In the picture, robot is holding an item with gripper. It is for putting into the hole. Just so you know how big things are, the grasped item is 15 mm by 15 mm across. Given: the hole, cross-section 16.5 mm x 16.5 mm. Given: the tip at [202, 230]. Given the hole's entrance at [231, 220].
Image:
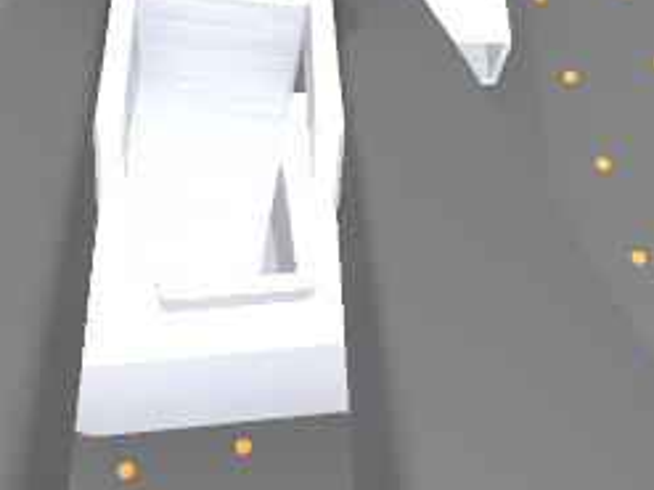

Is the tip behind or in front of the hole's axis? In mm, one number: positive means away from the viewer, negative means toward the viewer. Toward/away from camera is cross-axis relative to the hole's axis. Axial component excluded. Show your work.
Tip at [202, 230], hole at [231, 220]
Gap along the axis ≈ 21.0 mm
Pushed straight in, it lands at [196, 296]
Its miss has a component of 78.6 px toward the viewer
Scale that way ≈ 6.73 px/mm
Offset = 78.6 / 6.73 = 11.7 mm
Answer: -11.7

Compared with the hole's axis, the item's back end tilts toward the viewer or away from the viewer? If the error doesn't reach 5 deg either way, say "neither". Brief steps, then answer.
If it were straight, the item would be seen about 25° from end-on
It's seen about 25° from end-on
Its back end leans 25 - 25 = 0°
Answer: neither

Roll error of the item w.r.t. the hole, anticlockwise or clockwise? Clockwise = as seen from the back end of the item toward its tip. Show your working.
Across its tip, its midline runs from [142, 223] to [262, 238]
Matched to the hole, that would run from [141, 235] to [262, 225]
So it's rolled about 13° clockwise
Answer: clockwise

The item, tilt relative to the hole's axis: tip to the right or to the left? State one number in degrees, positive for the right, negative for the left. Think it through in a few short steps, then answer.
Tip at [202, 230]
50 mm back along its center line: [223, 9]
If it were straight, that would be at [222, 7]
The difference has a component of 0.8 px to the right
At about 10.57 px/mm, that's 0.8 / 10.57 = 0.1 mm
Its back end leans asin(0.1 / 50) = 0° that way
Answer: 0
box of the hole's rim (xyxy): [168, 164, 297, 280]
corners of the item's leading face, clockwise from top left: [151, 169], [269, 184], [256, 294], [133, 279]
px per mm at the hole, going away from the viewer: 6.5
